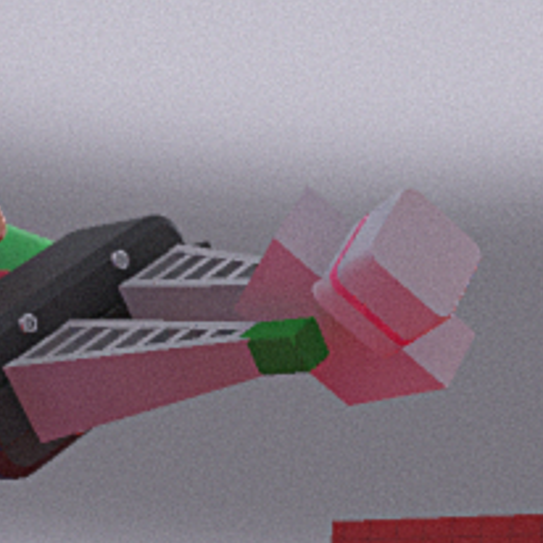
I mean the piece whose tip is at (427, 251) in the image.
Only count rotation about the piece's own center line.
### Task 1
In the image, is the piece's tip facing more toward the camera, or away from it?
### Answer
toward

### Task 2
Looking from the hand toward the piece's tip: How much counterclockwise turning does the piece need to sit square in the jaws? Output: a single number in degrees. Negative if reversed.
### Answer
16

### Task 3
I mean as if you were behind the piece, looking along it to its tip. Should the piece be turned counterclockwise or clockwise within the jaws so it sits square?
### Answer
counterclockwise

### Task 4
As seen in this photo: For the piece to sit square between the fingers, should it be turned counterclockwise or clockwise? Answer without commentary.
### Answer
clockwise

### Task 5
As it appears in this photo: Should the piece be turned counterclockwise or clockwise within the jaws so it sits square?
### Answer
clockwise
